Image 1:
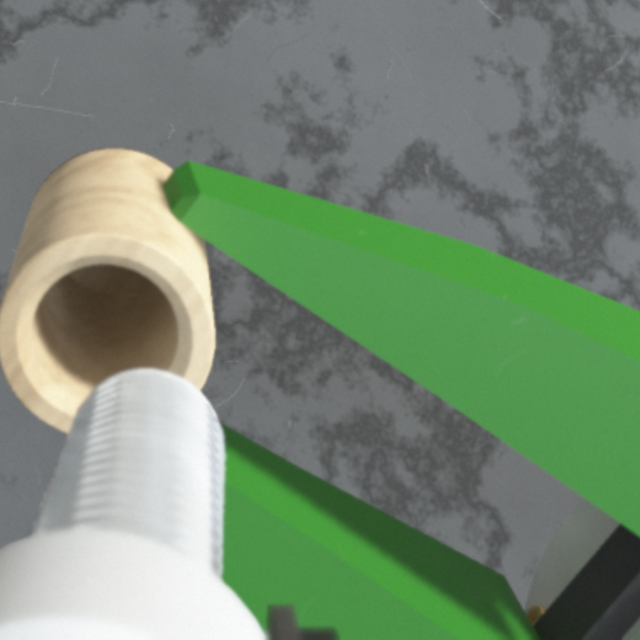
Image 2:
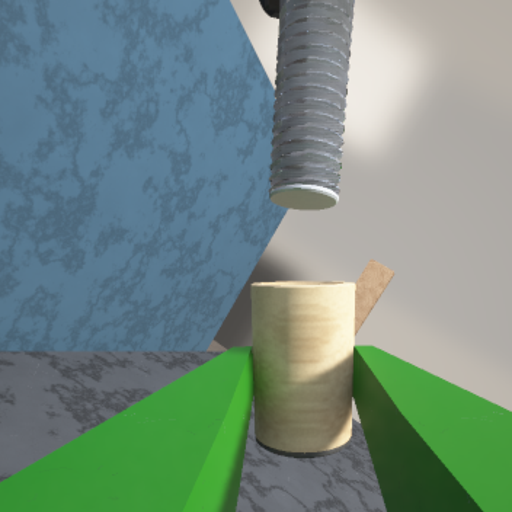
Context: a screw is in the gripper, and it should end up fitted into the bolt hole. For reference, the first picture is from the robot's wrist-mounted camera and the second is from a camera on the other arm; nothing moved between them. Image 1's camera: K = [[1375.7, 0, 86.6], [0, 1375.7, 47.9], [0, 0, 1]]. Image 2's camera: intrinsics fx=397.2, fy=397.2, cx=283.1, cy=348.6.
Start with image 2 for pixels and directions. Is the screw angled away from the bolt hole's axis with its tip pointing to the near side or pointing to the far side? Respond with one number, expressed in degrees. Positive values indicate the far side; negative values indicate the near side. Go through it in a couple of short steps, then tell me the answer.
If it were straight, the screw would be seen about 99° from end-on
It's seen about 106° from end-on
Its back end leans 106 - 99 = 7° to the far side, so its tip points to the near side
Answer: -7
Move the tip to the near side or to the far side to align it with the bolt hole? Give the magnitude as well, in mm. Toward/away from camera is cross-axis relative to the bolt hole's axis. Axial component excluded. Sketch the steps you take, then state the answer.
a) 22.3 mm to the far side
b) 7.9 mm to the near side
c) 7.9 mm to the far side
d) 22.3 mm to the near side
Image 2: tip at (303, 201), bolt hole at (302, 283)
Image 1: tip at (147, 441), bolt hole at (104, 339)
Let g be the gap along the axis, d the offset away from image 2's camera, and s the offset to the right in image 2
s ≈ 0.2 mm
In image 2 it looks 22.2 mm out along the axis: 1.0 g + 0.04 d = 22.2
In image 1 it looks 6.8 mm across the axis (right is positive): -0.85 d + 0.52 s = 6.8
Solving: g = 22.5 mm, d = -7.9 mm
Answer: c
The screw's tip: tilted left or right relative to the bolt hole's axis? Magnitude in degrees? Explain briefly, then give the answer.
Tip at (303, 201)
30 mm back along its center line: (311, 87)
If it were straight, that would be at (303, 79)
The difference has a component of 8.1 px right
At about 3.78 px/mm, that's 8.1 / 3.78 = 2.1 mm
Its back end leans asin(2.1 / 30) = 4° that way, so its tip points left
Answer: 4° left
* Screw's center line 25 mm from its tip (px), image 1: (132, 515)
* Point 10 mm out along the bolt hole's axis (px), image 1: (101, 367)
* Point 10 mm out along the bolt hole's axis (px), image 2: (302, 249)
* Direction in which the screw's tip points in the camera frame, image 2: [-0.07, 0.99, 0.08]
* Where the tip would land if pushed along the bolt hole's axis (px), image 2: (303, 284)
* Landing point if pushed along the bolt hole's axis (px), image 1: (148, 369)
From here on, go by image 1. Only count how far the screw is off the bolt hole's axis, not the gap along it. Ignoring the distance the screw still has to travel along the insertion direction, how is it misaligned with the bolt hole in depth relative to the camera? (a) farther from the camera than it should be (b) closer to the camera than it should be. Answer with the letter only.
a
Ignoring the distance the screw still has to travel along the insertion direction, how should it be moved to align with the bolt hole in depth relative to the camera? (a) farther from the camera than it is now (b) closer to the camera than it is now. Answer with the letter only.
b
